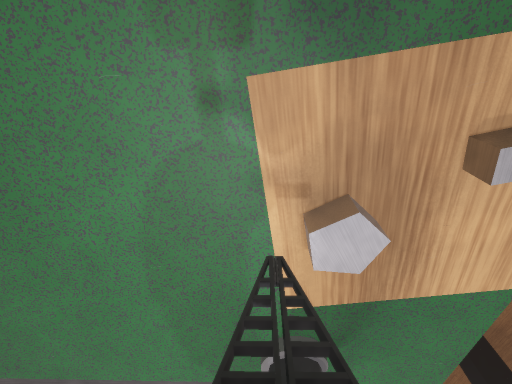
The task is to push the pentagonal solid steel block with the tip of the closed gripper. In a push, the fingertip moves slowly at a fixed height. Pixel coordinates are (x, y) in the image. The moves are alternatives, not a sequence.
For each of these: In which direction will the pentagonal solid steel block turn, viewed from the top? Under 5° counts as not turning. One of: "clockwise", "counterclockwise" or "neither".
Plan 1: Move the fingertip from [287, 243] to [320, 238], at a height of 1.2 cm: neither
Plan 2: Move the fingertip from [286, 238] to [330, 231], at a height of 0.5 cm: neither
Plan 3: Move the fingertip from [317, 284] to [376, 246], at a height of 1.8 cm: counterclockwise
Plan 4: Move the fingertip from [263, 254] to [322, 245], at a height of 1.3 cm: counterclockwise
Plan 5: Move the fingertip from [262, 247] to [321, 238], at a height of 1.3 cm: neither
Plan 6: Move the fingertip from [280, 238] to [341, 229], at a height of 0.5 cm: neither
